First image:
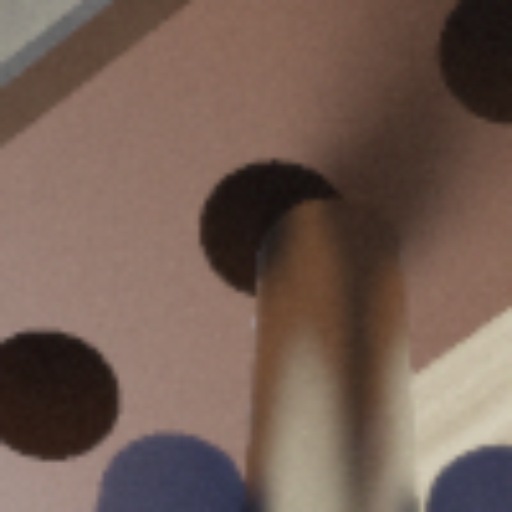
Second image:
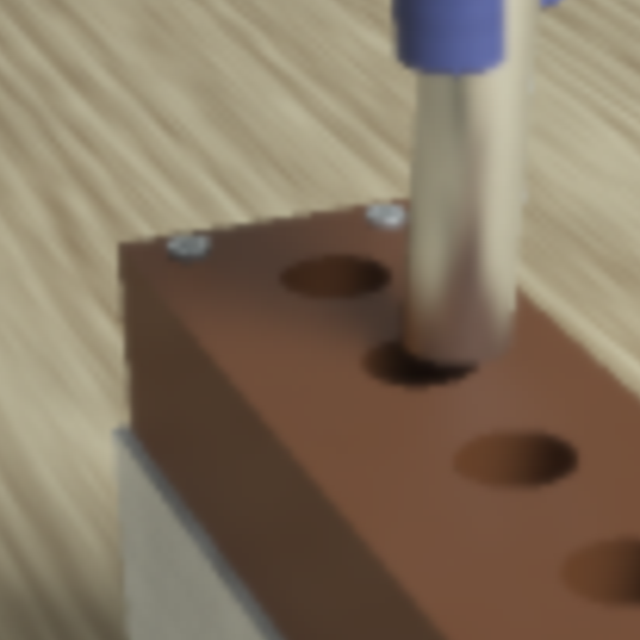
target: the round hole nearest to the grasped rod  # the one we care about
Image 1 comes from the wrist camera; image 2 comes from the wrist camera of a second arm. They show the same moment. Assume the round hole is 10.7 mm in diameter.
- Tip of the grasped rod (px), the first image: (331, 263)
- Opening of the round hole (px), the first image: (274, 231)
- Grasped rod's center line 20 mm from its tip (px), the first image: (331, 408)
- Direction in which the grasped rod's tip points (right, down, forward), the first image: [0.03, -0.28, 0.96]
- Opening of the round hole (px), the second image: (420, 361)
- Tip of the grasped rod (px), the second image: (455, 340)
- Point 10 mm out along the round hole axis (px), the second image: (418, 262)
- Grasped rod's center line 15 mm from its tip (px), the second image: (467, 192)
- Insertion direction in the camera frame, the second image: [-0.07, 0.91, 0.42]
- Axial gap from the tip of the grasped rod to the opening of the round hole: 0.6 mm
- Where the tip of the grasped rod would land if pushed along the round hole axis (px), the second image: (455, 346)
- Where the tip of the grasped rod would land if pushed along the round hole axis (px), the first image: (331, 260)
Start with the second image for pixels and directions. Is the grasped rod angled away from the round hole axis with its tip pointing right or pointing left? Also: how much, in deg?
5° left
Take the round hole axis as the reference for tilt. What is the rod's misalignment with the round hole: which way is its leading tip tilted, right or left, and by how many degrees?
Left, 5 degrees
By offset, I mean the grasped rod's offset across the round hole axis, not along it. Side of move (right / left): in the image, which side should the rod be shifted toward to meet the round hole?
Left
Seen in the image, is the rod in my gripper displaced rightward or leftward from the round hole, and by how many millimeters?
Rightward, 3.3 mm
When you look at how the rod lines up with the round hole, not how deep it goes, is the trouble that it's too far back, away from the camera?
Yes
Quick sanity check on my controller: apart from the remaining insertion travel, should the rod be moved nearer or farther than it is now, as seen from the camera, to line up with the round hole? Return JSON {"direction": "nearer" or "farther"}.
{"direction": "nearer"}
